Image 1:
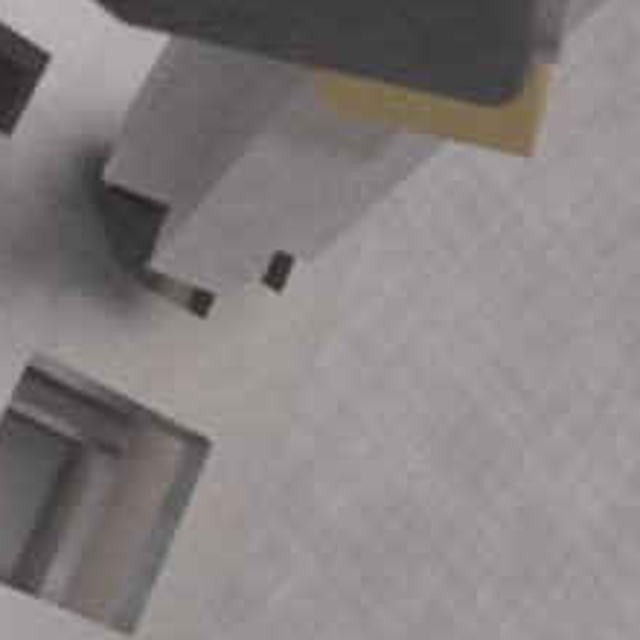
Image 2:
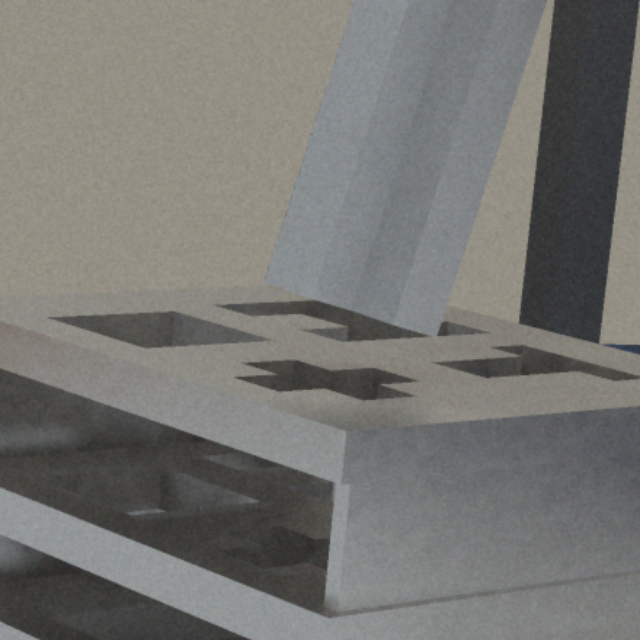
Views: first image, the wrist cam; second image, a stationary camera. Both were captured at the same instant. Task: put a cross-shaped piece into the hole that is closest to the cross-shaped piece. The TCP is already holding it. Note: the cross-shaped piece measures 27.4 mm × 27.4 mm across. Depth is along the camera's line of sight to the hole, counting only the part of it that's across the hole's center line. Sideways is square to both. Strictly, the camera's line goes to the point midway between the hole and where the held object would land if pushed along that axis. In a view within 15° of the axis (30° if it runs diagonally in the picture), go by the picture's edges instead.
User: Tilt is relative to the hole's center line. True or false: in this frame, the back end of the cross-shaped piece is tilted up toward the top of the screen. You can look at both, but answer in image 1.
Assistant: True
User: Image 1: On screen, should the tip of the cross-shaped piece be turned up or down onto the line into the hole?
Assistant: up
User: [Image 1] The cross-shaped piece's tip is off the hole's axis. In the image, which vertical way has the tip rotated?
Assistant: Down
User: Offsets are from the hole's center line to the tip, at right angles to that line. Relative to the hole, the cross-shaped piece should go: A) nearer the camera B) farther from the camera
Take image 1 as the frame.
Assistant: B
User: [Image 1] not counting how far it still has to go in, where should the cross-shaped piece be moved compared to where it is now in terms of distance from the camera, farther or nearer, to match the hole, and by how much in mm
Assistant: farther, 4 mm
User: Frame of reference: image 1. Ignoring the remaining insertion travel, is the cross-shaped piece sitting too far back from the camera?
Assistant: No.
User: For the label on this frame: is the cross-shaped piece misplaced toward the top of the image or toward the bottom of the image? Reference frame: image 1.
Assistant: Top
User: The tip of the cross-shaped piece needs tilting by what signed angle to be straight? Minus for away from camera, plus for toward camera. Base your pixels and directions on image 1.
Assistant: +7.2°
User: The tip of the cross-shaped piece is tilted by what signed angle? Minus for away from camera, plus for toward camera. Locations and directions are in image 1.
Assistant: -7.2°
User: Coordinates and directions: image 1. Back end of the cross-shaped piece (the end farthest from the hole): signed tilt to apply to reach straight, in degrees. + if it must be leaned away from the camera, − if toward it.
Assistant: 7.2°
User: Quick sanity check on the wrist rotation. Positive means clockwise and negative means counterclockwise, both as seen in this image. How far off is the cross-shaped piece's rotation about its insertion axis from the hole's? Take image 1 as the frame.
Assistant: -4.3°
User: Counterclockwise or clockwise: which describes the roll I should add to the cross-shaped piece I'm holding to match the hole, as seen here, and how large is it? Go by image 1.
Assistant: Clockwise, 4.3°.
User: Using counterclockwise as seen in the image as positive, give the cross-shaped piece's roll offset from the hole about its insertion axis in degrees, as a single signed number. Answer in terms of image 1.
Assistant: 4.3
